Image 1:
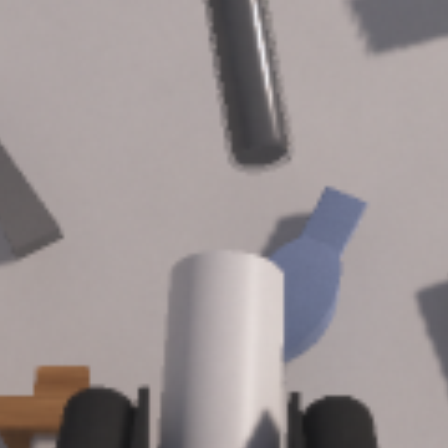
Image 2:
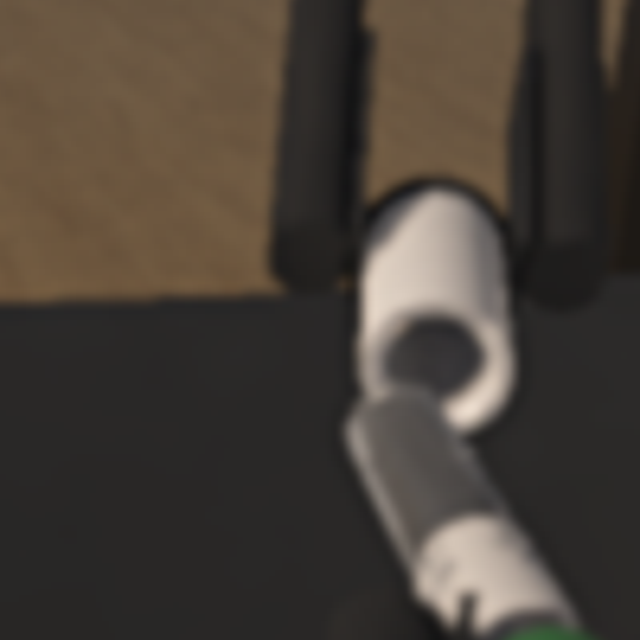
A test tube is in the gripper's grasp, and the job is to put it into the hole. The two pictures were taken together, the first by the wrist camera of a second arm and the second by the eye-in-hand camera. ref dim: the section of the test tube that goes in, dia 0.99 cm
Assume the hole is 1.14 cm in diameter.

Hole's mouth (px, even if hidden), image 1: (227, 277)
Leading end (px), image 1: (262, 159)
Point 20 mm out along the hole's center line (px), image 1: (233, 157)
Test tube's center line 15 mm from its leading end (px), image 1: (247, 71)
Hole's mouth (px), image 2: (436, 369)
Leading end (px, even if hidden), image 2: (397, 427)
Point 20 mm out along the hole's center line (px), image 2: (439, 454)
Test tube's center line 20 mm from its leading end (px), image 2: (438, 504)
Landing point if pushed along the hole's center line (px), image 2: (397, 349)
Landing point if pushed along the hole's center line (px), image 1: (258, 272)
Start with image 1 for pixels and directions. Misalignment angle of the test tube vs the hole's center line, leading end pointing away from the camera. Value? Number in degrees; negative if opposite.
+7
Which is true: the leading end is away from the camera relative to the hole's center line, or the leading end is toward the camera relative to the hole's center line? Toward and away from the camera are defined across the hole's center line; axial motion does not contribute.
Toward
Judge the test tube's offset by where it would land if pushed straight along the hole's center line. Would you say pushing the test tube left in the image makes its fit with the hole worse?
No
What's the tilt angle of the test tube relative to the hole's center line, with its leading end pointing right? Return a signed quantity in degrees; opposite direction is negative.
+11
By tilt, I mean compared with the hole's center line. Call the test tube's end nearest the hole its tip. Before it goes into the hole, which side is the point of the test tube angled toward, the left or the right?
It's angled toward the right.
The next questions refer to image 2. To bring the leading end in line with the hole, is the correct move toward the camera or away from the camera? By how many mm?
2 mm away
